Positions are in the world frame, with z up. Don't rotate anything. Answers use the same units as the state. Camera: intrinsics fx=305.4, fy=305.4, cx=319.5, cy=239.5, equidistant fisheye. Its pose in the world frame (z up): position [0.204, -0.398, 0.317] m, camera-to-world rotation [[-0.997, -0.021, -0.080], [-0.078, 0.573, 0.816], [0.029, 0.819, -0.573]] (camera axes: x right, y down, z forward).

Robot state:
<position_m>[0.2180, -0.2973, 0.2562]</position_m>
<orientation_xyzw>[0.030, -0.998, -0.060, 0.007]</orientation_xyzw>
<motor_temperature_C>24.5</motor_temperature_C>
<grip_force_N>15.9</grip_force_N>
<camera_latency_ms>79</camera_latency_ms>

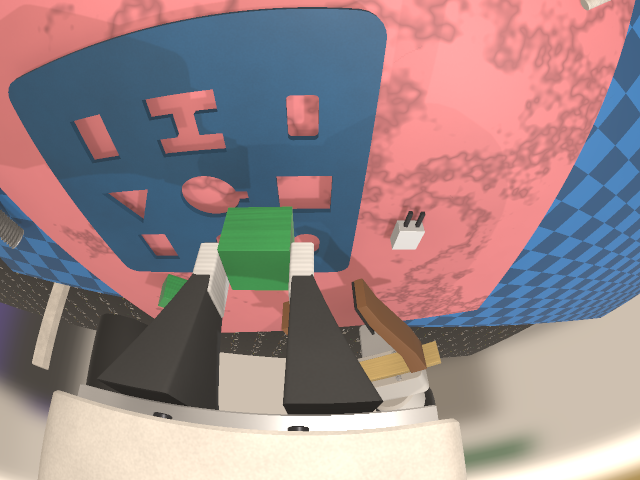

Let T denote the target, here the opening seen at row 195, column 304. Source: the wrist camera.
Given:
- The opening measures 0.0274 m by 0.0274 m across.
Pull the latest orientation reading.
[0.030, -0.998, -0.060, 0.007]
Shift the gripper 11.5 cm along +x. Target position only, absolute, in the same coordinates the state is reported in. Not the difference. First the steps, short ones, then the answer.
Now at [0.2180, -0.2973, 0.2562]
Move by [0.1150, 0.0000, 0.0000]
x: 0.2180 + 0.1150 = 0.3330
y: -0.2973 + 0.0000 = -0.2973
z: 0.2562 + 0.0000 = 0.2562
Answer: [0.3330, -0.2973, 0.2562]
